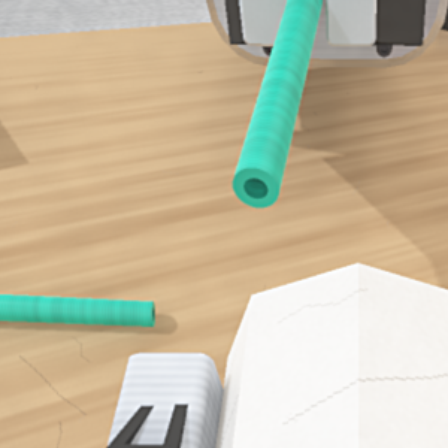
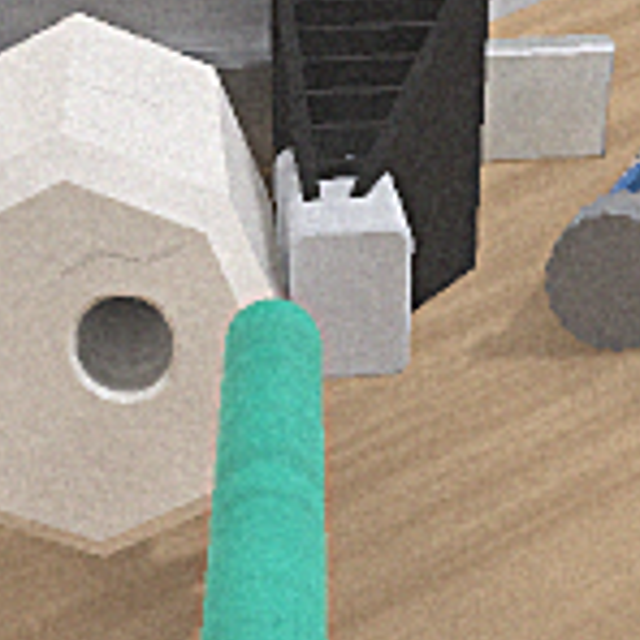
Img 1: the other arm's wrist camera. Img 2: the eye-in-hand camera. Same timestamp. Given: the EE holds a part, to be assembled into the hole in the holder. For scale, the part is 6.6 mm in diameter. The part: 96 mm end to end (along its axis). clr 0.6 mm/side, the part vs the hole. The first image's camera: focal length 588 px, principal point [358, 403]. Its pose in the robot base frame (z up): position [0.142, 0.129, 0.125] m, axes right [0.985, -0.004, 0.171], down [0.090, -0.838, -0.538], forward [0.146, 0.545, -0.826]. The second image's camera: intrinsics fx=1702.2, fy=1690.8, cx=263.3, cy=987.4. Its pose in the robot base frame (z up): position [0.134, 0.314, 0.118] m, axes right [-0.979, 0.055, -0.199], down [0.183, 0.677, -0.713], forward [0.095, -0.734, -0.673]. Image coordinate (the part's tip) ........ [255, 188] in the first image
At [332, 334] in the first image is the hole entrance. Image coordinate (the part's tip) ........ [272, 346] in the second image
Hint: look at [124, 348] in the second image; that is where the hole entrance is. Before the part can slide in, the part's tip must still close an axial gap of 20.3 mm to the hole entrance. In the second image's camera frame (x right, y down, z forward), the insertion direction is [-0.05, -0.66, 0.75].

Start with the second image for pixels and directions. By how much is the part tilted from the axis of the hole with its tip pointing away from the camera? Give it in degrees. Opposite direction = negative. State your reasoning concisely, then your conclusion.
Tip at [272, 346]
30 mm back along its center line: [266, 571]
If it were straight, that would be at [302, 549]
The difference has a component of 21.4 px further from the camera
At about 16.52 px/mm, that's 21.4 / 16.52 = 1.3 mm
Its back end leans asin(1.3 / 30) = 2° that way, so its tip points nearer to the camera
Final answer: -2
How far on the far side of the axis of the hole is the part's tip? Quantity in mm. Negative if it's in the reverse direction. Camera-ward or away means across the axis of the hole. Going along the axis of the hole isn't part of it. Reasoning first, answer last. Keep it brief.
The second image: tip at [272, 346], hole at [124, 348]
The first image: tip at [255, 188], hole at [332, 334]
Let g be the gap along the axis, d the offset away from the second image's camera, and s the offset to the right in the second image
s ≈ 10.9 mm
In the second image it looks -0.7 mm out along the axis: 0.35 g + 0.93 d - 0.1 s = -0.7
In the first image it looks 20.0 mm out along the axis: 0.79 g - 0.62 d - 0.04 s = 20.0
Solving: g = 20.2 mm, d = -7.2 mm
Final answer: -7.2
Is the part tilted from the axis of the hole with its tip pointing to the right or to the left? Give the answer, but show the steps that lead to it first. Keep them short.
Tip at [272, 346]
30 mm back along its center line: [266, 571]
If it were straight, that would be at [302, 549]
The difference has a component of 36.3 px to the left
At about 18.11 px/mm, that's 36.3 / 18.11 = 2.0 mm
Its back end leans asin(2.0 / 30) = 4° that way, so its tip points to the right
Final answer: right
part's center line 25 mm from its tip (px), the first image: [280, 94]
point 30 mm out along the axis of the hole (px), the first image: [336, 185]
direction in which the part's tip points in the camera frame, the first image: [-0.07, 0.83, -0.56]
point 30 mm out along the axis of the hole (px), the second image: [119, 515]
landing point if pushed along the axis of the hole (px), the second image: [258, 248]
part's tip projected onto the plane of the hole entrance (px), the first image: [240, 297]
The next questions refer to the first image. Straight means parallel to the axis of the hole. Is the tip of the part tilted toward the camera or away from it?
toward
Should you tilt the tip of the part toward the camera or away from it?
away
